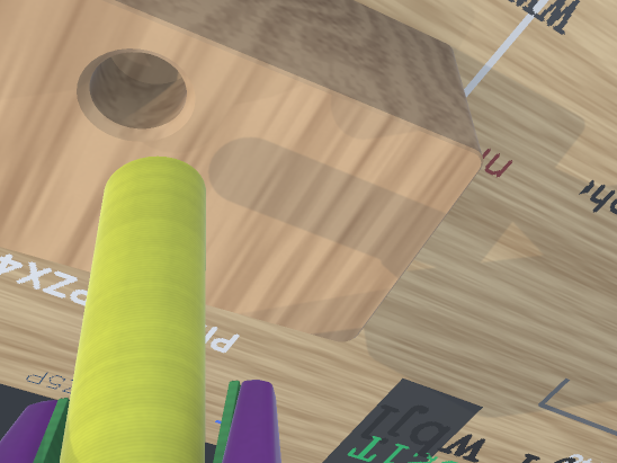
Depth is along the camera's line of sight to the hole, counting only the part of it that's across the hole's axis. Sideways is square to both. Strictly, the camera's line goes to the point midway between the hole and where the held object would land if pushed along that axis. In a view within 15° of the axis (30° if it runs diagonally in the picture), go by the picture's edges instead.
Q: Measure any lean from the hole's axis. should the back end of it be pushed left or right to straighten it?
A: left
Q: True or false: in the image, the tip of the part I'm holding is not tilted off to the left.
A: False
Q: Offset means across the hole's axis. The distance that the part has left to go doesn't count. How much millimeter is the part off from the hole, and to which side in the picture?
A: 7.0 mm to the right
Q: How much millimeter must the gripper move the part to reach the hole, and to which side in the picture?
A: 7.0 mm to the left
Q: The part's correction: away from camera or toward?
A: Toward the camera.
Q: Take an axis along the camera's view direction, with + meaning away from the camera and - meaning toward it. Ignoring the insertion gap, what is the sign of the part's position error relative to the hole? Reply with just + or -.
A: +
